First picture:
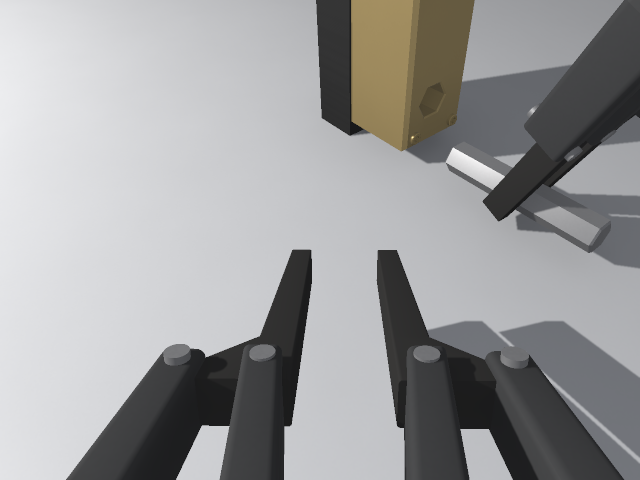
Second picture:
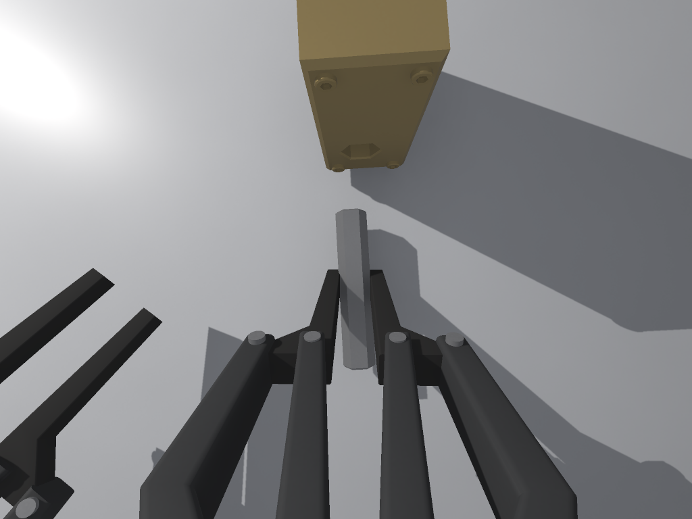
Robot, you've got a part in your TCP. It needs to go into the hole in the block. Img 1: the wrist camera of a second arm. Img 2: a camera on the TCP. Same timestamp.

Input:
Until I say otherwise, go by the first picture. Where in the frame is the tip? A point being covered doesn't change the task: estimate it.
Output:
[455, 155]

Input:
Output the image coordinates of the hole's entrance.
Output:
[432, 100]

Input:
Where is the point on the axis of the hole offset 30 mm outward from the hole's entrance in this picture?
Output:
[490, 129]

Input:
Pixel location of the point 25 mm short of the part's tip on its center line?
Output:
[505, 183]

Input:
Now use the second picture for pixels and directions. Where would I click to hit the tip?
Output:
[350, 211]

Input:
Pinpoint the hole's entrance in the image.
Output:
[360, 151]

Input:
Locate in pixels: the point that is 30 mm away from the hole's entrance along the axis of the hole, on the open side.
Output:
[365, 229]

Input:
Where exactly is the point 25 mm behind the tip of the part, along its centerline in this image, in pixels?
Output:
[354, 270]

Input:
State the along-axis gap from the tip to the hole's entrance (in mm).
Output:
20

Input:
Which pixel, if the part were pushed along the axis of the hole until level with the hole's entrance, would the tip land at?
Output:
[348, 166]

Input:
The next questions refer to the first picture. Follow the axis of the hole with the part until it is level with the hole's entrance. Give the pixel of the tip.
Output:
[420, 136]

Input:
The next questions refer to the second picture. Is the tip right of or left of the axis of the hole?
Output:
left

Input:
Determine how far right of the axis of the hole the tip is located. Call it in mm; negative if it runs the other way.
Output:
-5

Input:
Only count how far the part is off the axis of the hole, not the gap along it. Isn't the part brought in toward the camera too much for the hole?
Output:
No

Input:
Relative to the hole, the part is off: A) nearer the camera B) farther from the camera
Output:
B

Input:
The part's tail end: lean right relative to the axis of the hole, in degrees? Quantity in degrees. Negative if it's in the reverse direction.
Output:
0
